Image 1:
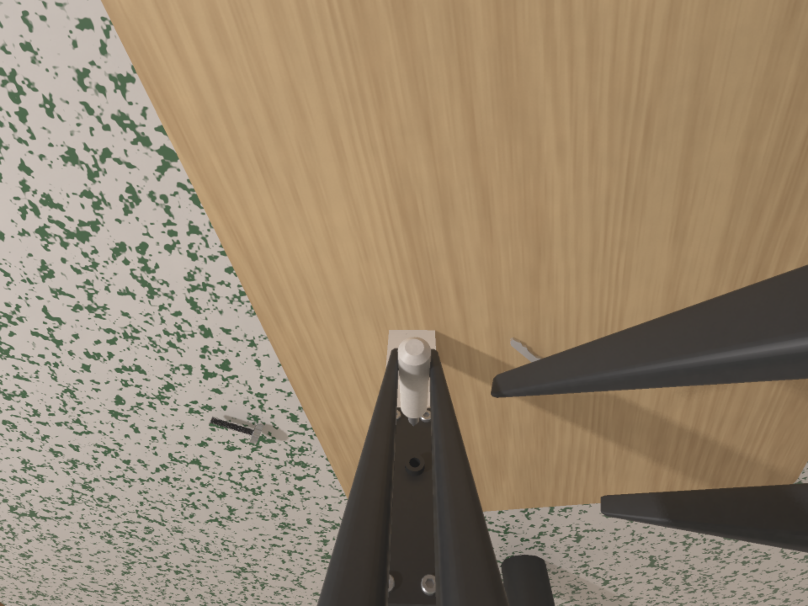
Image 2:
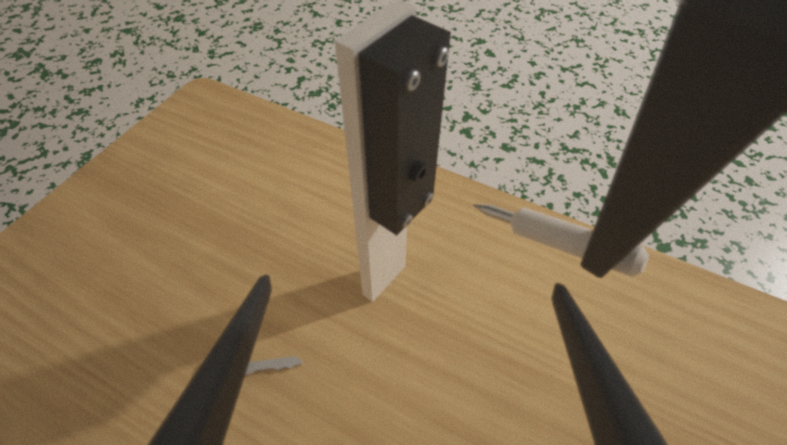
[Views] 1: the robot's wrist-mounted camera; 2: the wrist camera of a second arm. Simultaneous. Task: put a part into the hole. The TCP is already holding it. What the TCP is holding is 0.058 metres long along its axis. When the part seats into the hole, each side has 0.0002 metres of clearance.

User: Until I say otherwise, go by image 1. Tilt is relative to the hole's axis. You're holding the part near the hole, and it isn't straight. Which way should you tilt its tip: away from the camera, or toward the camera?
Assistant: toward

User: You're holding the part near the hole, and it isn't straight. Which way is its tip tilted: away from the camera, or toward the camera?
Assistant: away

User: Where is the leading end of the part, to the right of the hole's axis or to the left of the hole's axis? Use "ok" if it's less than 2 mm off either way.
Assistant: ok

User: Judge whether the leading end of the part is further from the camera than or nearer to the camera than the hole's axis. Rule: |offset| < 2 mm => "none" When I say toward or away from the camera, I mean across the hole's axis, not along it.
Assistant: none

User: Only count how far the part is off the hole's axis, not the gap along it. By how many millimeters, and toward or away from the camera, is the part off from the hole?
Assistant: 1 mm away from the camera.
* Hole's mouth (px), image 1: [414, 462]
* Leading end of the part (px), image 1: [413, 425]
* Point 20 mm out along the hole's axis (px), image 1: [414, 431]
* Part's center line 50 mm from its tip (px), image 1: [414, 361]
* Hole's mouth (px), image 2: [422, 174]
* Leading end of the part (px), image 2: [473, 204]
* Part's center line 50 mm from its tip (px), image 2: [616, 254]
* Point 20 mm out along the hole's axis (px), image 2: [467, 200]
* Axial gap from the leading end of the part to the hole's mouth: 22 mm
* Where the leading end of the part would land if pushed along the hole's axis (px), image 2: [422, 175]
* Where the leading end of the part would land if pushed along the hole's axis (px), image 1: [413, 460]
